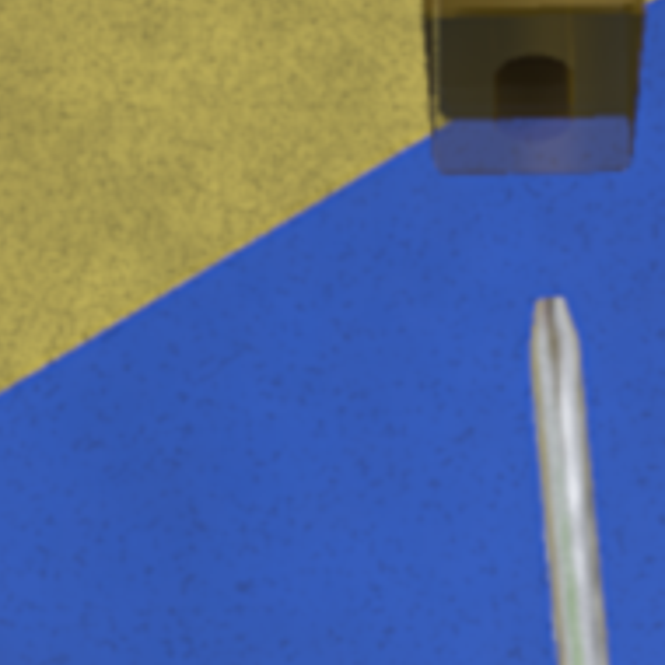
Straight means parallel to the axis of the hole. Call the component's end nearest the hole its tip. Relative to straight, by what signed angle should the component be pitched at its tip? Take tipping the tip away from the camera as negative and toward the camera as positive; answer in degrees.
-10°
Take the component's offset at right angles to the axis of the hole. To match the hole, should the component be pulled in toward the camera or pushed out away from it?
Pulled in
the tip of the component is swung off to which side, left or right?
left
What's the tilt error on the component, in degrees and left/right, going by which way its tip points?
3° left
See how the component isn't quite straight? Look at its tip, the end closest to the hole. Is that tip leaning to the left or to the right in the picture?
Left
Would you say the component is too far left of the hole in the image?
No
